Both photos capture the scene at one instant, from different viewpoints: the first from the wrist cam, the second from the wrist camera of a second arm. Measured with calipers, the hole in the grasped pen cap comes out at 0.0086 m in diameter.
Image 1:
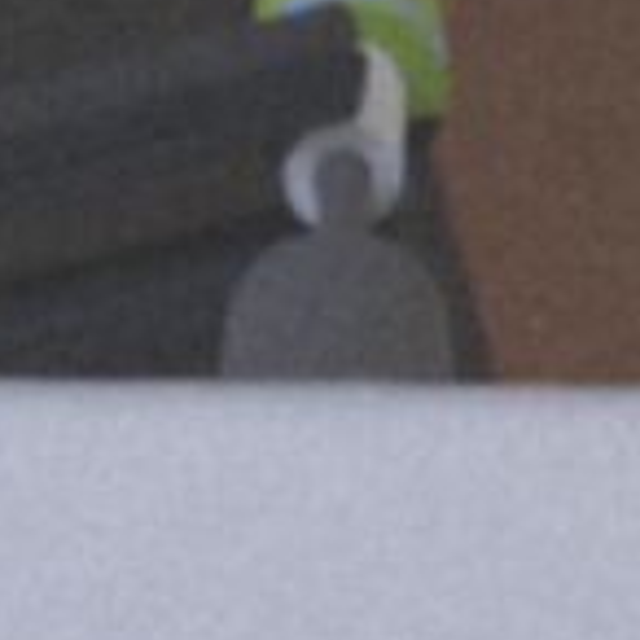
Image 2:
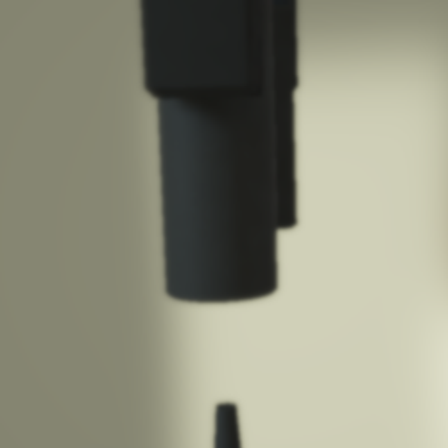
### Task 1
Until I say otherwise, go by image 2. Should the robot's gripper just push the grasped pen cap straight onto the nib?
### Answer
Yes. It's lined up and straight, so guide it straight on.
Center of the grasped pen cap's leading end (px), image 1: [338, 329]
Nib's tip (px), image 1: [341, 242]
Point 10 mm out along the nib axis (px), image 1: [338, 314]
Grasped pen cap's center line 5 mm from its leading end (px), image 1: [336, 371]
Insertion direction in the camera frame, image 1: [-0.06, -0.21, 0.98]
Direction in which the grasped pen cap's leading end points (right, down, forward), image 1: [-0.06, -0.21, 0.98]
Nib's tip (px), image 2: [226, 405]
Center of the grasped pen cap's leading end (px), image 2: [222, 292]
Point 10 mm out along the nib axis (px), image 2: [222, 311]
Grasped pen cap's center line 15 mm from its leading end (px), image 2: [217, 144]
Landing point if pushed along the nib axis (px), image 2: [226, 405]
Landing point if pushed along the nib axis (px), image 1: [341, 242]
